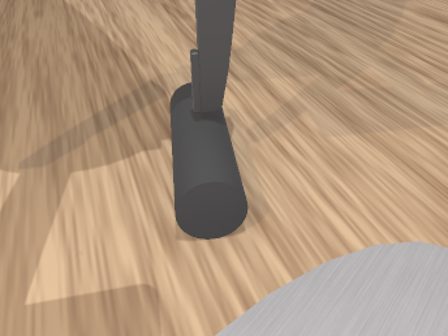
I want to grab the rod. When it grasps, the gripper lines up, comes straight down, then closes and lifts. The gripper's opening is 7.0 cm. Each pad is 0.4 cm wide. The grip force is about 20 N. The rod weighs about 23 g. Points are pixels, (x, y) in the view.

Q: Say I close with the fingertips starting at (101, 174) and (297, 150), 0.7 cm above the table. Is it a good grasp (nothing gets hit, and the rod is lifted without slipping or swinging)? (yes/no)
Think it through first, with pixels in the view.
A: Way in: clear.
The fingers overlap it by 1.4 cm from their tips.
Width at the pads: 2.0 cm
Once gripped, the pads press on it head-on.
Weight: about 23 g
Center of mass: (202, 148), 0.4 cm horizontally from the middle of where it's gripped
The pads can hold that.
Answer: yes
